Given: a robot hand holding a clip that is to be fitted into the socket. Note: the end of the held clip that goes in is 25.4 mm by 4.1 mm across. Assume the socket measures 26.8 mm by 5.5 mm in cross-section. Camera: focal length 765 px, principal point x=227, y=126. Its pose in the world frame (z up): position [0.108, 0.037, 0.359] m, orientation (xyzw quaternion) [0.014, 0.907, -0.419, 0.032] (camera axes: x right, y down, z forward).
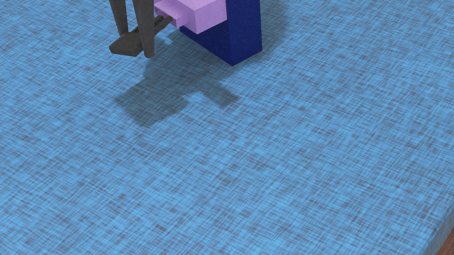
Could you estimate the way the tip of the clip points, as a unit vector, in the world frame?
[-0.62, -0.77, 0.13]

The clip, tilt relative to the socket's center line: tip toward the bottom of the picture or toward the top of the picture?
up

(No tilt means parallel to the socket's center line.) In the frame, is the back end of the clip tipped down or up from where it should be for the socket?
down

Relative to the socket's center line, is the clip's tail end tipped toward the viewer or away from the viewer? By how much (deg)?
toward, 5.4°

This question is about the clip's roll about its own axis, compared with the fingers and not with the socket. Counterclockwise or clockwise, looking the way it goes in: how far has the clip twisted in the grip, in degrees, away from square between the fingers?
counterclockwise, 15.1 degrees

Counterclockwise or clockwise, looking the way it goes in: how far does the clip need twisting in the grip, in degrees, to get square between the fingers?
clockwise, 15.1 degrees

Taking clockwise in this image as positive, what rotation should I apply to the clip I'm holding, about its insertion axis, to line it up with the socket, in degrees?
+16.3°

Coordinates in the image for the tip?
x=161, y=17

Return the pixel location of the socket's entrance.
x=164, y=16

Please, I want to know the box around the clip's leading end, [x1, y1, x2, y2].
[151, 14, 172, 20]

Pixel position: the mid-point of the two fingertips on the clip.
x=136, y=46

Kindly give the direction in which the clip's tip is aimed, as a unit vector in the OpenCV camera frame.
[0.61, -0.63, 0.47]

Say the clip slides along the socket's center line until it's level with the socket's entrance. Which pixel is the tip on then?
x=164, y=15

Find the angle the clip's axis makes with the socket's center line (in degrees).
14.3°
